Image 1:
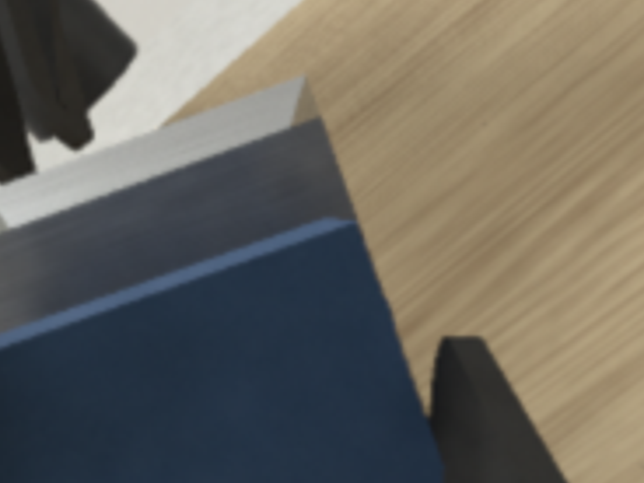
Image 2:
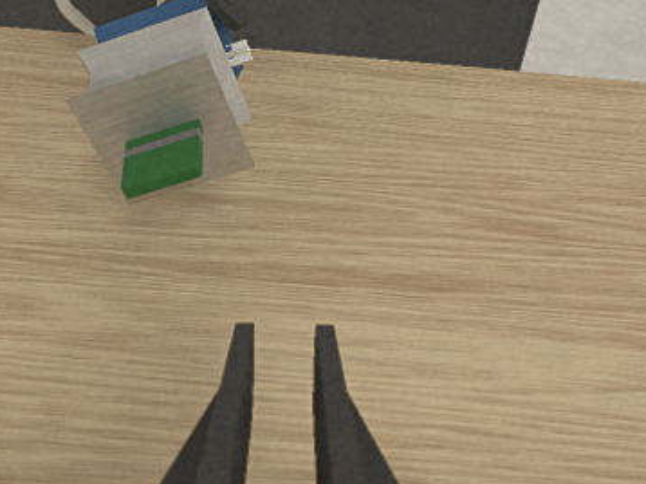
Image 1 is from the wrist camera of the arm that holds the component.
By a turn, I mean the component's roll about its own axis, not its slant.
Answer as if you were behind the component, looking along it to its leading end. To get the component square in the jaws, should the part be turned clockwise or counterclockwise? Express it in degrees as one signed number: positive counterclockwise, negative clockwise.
-22
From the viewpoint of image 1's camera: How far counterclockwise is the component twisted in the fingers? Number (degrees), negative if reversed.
22
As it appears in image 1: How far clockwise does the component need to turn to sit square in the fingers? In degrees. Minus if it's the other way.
22
